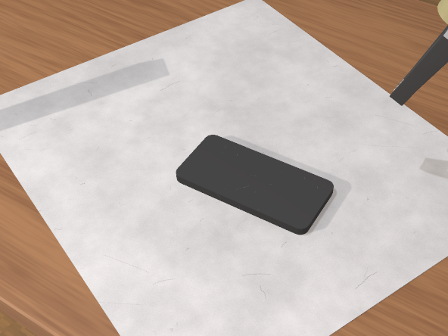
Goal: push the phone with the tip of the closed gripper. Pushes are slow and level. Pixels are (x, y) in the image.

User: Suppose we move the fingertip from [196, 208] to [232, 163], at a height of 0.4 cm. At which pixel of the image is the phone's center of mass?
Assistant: [253, 181]

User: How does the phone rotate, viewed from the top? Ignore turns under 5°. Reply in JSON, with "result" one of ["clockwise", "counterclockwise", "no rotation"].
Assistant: {"result": "clockwise"}
